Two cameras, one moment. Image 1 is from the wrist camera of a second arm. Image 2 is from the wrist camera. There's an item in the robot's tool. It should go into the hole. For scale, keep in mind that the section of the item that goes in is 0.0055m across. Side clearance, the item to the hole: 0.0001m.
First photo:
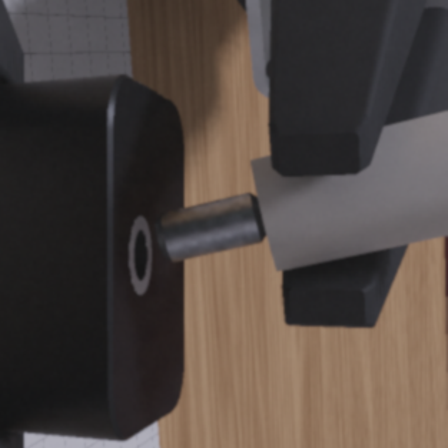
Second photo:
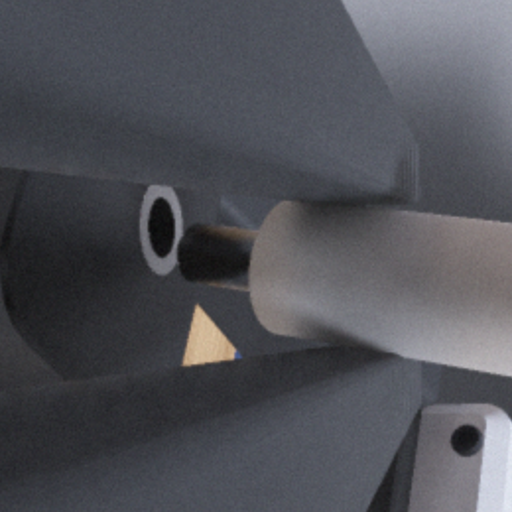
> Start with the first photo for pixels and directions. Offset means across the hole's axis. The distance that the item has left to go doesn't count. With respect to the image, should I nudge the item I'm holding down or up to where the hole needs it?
down
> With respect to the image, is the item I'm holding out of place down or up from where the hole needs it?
up
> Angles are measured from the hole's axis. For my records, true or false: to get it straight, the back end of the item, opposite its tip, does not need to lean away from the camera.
True
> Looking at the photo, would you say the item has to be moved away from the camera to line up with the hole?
Yes
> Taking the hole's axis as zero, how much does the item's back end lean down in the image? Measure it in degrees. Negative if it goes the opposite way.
-12.7
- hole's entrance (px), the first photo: [140, 255]
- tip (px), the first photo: [160, 239]
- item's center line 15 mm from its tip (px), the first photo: [303, 206]
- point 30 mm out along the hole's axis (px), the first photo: [441, 255]
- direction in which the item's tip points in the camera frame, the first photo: [-0.92, 0.22, 0.32]
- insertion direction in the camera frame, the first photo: [-0.90, 0.00, 0.43]
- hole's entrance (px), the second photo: [161, 227]
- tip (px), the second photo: [189, 251]
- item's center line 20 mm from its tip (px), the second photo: [377, 279]
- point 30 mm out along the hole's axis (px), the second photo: [480, 220]
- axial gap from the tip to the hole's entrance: 3 mm
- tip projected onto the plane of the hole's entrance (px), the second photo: [163, 251]
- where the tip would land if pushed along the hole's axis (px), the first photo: [136, 239]
